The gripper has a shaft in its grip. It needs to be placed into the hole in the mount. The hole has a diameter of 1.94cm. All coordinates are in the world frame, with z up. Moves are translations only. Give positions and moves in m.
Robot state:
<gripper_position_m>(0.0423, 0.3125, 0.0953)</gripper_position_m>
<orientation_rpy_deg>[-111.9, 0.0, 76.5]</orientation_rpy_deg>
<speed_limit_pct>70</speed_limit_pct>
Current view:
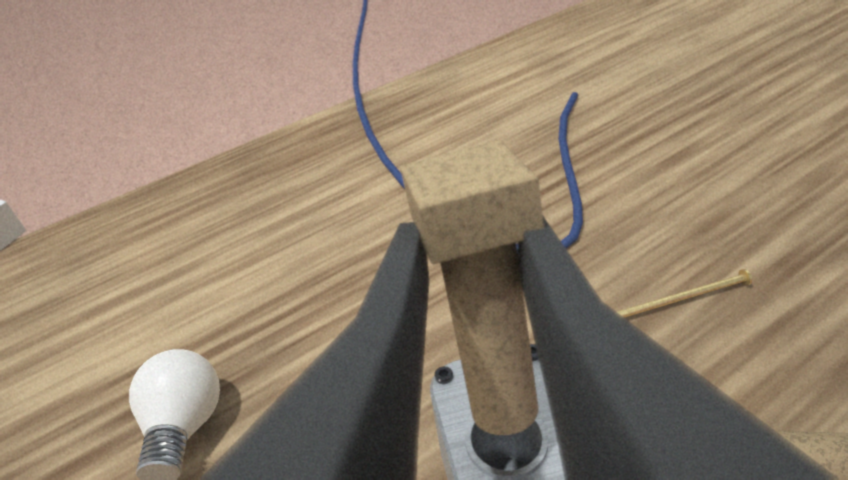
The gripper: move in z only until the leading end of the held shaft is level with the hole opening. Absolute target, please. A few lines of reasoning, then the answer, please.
Now at (0.0423, 0.3125, 0.0953)
Move by (0.0000, 0.0000, -0.0123)
x: 0.0423 + 0.0000 = 0.0423
y: 0.3125 + 0.0000 = 0.3125
z: 0.0953 - 0.0123 = 0.0830
So: (0.0423, 0.3125, 0.0830)
